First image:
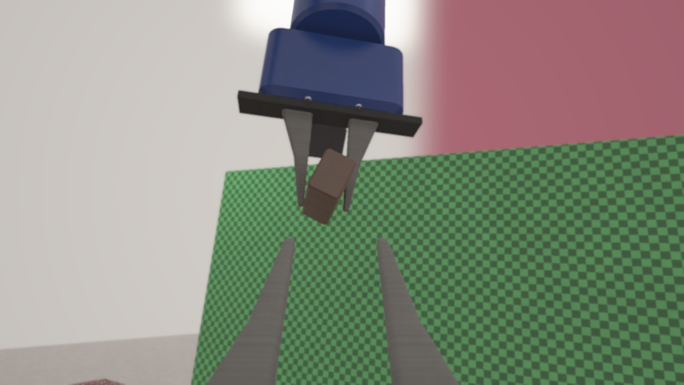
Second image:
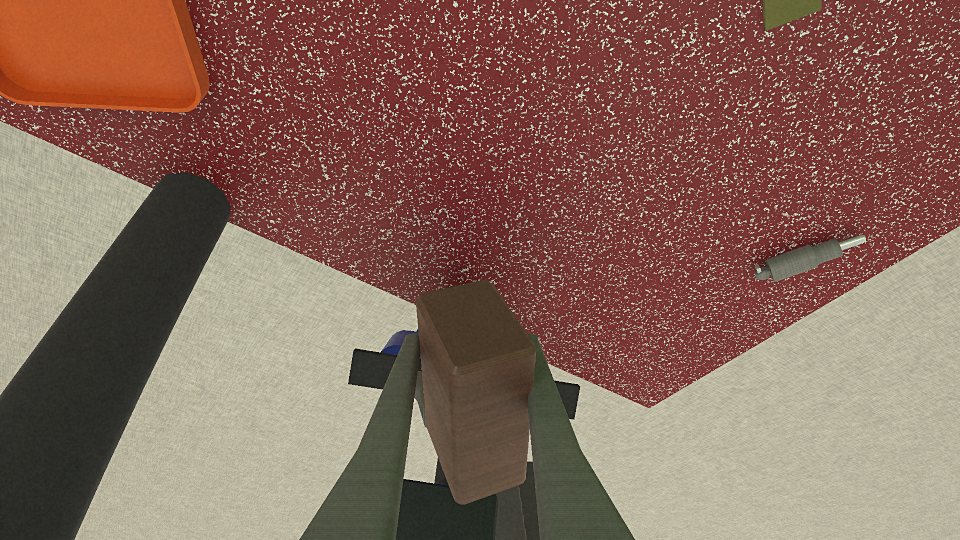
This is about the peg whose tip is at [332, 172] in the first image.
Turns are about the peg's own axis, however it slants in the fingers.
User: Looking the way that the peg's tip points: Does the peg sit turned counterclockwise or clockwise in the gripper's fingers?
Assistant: Counterclockwise
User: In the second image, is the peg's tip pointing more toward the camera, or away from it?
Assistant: Away
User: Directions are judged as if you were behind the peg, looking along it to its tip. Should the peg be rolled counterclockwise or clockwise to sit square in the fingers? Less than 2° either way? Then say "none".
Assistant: Clockwise
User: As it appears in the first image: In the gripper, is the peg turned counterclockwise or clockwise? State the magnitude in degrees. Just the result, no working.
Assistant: 21° clockwise
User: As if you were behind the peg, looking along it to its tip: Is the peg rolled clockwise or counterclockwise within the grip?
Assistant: Counterclockwise
